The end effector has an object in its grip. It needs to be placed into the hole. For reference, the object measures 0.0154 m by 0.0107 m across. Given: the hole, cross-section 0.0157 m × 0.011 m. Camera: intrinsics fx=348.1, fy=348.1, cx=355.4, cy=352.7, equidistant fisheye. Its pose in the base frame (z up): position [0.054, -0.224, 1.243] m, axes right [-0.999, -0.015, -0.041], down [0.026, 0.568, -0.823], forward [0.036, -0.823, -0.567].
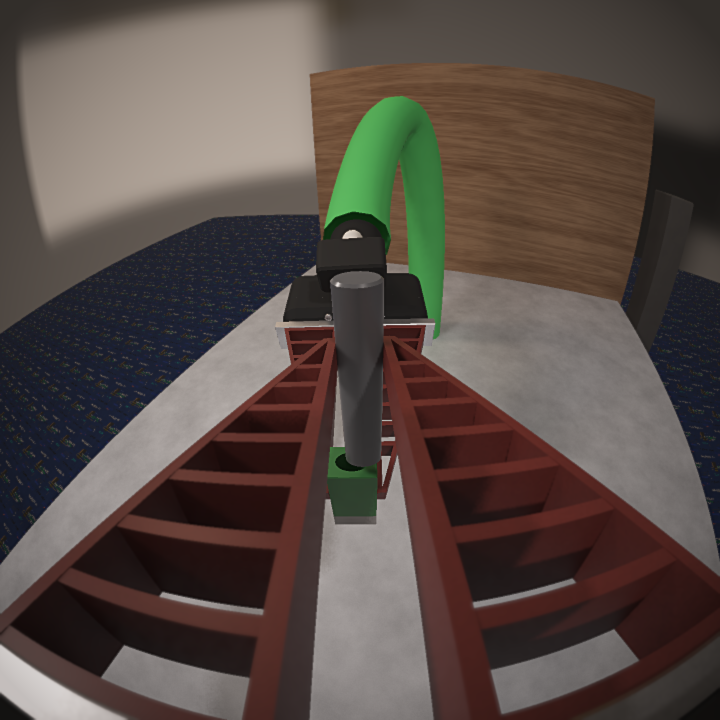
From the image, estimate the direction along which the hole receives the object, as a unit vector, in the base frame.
[0.01, -0.04, -1.00]
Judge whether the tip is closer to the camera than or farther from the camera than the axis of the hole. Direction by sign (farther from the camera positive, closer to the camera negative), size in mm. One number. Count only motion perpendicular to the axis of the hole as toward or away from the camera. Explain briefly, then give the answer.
Tip at x=363, y=457, hole at x=352, y=461
Gap along the axis ≈ 7.1 mm
Pushed straight in, it lands at x=363, y=466
Its miss has a component of 5.9 px closer to the camera
Scale that way ≈ 1.77 px/mm
Offset = 5.9 / 1.77 = 3.3 mm
=> -3.3
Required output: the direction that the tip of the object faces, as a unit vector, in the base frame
[0.01, -0.04, -1.00]
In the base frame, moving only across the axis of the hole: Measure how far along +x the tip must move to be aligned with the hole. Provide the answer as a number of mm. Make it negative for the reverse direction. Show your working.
Move right ≈ -5.2 mm, along [-1.00, -0.05, 0.00]
Move farther from the camera ≈ 3.3 mm, along [0.05, -1.00, 0.04]
x: -5.2 × -1.0 + 3.3 × 0.05 = 5.4 mm
=> 5.4
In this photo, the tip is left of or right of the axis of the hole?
Right
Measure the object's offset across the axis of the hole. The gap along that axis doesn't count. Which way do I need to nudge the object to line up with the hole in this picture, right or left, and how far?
Left, 5.2 mm
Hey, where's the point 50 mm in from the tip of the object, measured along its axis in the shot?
x=360, y=370
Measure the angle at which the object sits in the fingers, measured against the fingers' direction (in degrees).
75 degrees
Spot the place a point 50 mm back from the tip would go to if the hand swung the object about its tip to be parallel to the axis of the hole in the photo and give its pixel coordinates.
x=360, y=370
